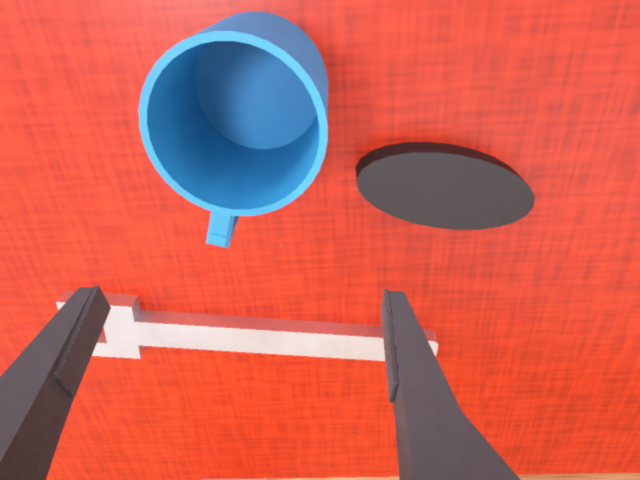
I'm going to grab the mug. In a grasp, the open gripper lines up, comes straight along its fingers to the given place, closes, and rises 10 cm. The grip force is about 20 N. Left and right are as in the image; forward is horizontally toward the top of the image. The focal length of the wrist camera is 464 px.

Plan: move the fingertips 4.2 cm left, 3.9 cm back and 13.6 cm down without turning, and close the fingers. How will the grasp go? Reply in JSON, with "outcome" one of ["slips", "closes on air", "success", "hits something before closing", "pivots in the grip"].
{"outcome": "success"}

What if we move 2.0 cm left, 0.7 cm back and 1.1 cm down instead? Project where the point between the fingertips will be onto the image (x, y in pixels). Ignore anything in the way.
(183, 294)

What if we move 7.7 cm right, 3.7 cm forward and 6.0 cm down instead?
(493, 99)

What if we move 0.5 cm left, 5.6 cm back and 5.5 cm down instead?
(263, 321)

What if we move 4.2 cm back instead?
(254, 404)

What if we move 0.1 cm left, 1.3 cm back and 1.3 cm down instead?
(249, 305)

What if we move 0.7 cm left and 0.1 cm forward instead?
(216, 295)

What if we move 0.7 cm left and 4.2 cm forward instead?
(195, 144)

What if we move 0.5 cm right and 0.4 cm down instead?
(262, 288)
